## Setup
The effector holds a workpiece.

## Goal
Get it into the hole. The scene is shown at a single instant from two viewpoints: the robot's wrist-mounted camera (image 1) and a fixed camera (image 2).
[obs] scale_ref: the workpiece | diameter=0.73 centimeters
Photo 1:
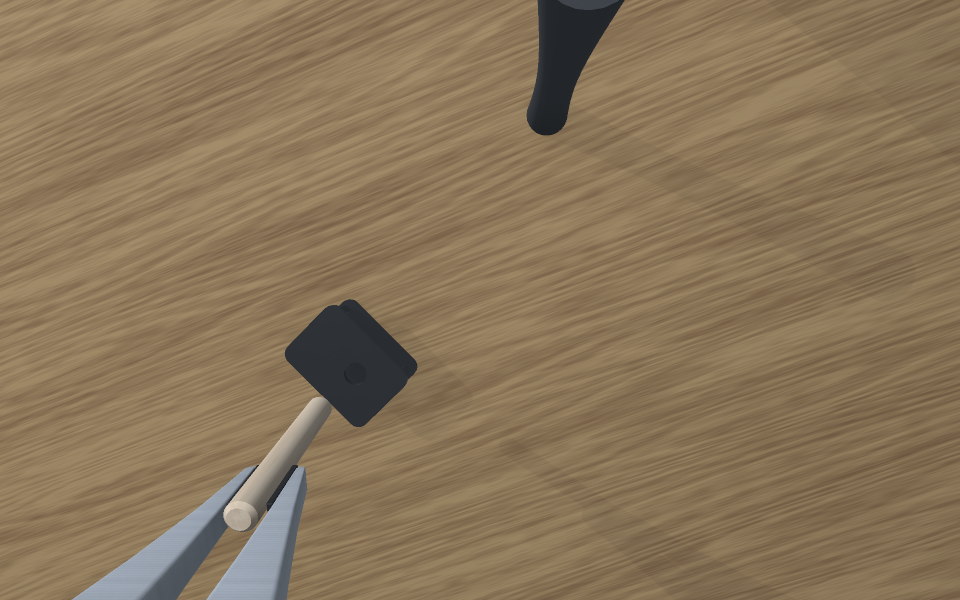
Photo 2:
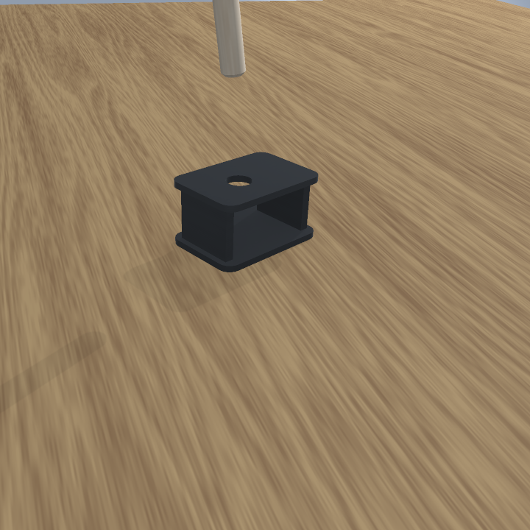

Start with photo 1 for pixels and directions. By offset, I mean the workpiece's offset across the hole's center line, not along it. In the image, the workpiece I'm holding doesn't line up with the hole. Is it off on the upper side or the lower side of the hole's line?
lower

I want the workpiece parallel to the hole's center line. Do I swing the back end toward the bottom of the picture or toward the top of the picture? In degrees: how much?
Up, 7 deg

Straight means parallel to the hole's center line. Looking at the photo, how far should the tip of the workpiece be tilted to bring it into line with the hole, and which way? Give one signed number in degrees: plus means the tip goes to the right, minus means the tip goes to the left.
2°

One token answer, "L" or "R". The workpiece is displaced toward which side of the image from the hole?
L
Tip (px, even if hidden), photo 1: (320, 406)
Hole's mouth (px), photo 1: (355, 373)
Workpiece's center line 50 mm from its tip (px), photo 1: (249, 504)
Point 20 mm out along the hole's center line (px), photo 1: (337, 388)
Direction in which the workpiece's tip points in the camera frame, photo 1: [0.02, -0.23, 0.97]
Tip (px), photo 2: (233, 74)
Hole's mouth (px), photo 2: (239, 180)
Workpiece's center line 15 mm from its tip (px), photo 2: (227, 21)
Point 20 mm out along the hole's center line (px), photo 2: (240, 117)
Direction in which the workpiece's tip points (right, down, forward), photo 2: [0.08, 0.85, 0.53]
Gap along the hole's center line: 32 mm
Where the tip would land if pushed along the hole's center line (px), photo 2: (231, 178)
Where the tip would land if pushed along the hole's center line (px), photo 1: (352, 380)

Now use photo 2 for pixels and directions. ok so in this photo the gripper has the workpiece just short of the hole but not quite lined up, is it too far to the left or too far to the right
too far to the left
